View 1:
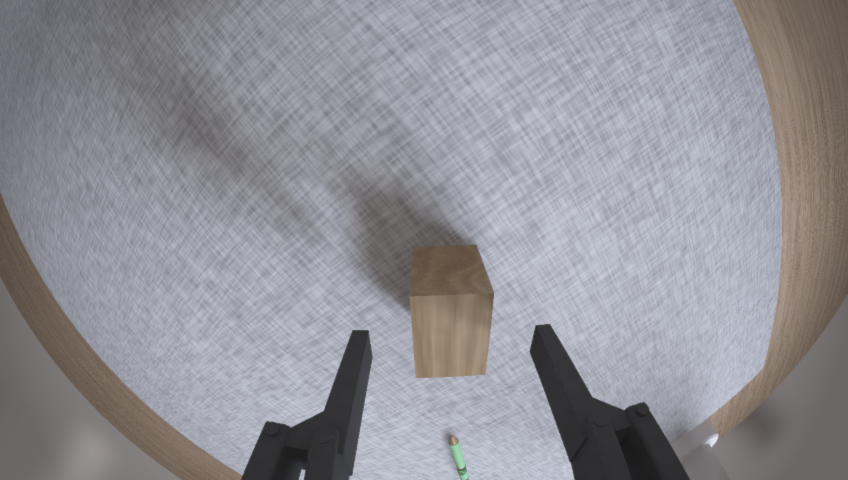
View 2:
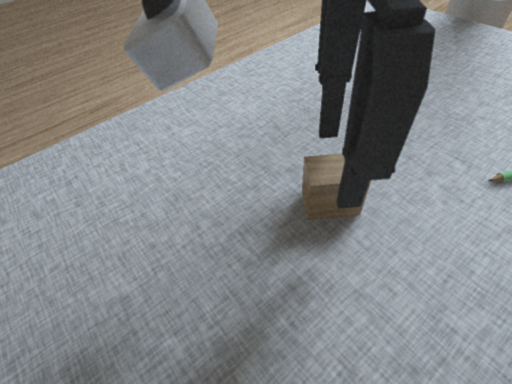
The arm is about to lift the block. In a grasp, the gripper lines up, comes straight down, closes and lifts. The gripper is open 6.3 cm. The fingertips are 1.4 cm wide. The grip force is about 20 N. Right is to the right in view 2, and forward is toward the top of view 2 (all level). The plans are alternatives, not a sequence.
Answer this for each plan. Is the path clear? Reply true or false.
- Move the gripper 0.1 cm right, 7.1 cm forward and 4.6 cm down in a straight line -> false
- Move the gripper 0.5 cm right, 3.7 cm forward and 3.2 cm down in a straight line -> false
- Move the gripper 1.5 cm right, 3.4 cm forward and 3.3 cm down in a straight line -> false
